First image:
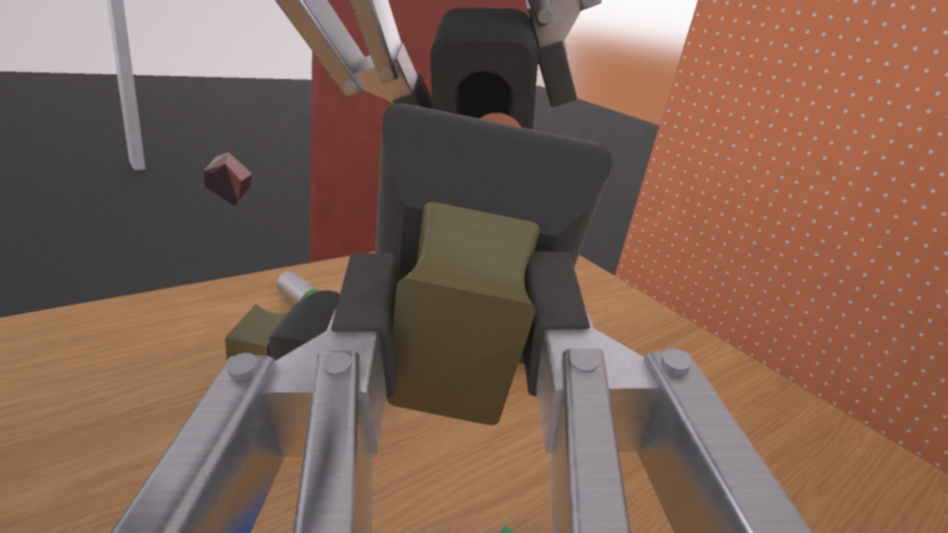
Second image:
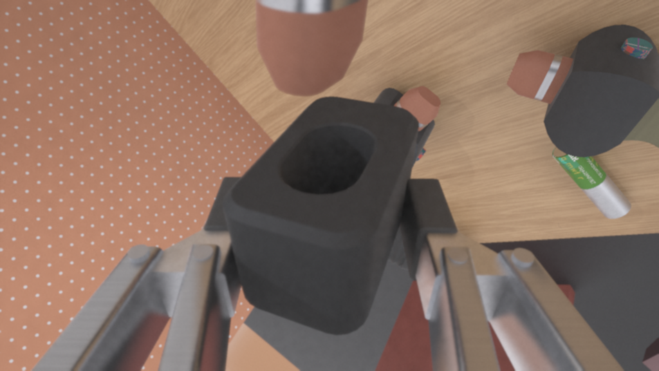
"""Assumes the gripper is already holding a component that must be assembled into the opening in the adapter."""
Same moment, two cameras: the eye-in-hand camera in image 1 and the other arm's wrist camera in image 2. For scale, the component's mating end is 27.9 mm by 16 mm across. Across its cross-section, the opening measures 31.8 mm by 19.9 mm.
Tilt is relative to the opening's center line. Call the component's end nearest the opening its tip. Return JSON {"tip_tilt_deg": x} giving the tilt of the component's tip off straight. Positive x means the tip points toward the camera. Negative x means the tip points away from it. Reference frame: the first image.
{"tip_tilt_deg": 2}

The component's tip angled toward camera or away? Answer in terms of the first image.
toward

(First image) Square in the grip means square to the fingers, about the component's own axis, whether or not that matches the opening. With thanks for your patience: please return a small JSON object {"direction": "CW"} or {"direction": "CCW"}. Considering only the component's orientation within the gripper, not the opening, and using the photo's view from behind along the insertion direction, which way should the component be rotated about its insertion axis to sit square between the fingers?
{"direction": "CCW"}

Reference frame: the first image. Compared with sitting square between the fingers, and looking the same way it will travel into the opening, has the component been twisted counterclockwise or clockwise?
clockwise

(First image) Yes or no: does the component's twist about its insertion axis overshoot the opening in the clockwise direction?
Yes

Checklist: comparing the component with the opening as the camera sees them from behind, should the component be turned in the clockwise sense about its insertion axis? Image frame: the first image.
No

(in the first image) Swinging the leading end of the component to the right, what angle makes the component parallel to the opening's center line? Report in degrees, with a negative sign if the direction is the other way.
-5

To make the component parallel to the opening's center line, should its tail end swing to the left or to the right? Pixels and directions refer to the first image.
right

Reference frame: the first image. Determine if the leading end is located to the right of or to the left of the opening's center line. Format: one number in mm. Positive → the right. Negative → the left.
4.6

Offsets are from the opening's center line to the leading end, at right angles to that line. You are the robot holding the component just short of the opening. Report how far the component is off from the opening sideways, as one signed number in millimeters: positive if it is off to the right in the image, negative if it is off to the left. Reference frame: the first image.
+4.6 mm
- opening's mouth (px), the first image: (483, 117)
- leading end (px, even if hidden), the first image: (496, 142)
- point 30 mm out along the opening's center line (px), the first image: (481, 157)
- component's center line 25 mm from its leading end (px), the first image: (488, 183)
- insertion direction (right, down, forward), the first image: [0.04, -0.62, 0.79]
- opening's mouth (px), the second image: (329, 153)
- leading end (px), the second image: (310, 79)
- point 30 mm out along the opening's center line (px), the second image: (329, 31)
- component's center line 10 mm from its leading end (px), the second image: (313, 33)
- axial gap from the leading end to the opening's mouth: 19.1 mm
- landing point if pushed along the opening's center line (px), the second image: (313, 150)
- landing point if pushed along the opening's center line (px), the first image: (496, 118)

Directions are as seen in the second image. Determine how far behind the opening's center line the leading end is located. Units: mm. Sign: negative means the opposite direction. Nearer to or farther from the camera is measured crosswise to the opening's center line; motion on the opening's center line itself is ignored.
1.8

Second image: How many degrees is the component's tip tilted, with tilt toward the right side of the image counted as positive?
-5°

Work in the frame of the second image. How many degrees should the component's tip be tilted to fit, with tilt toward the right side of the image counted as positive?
5°
